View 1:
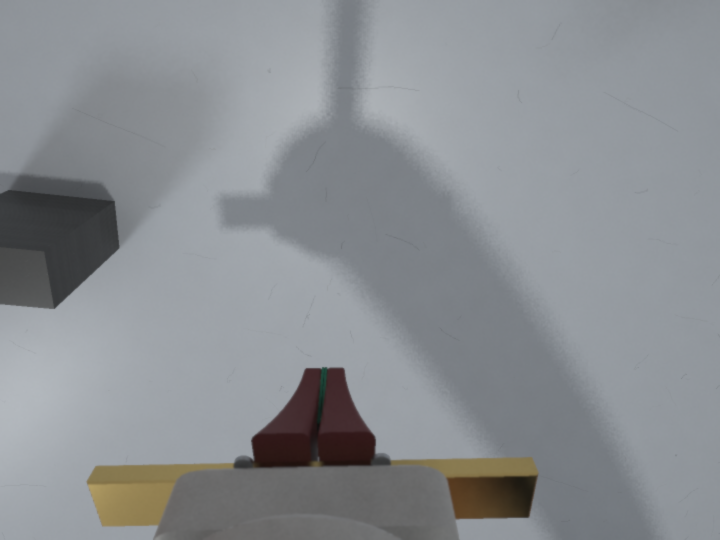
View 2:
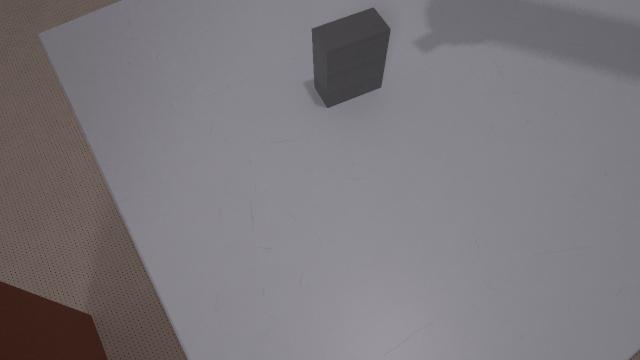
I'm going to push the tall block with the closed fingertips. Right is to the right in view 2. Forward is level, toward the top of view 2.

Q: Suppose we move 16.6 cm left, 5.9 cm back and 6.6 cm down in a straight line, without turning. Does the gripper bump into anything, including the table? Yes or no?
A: Yes
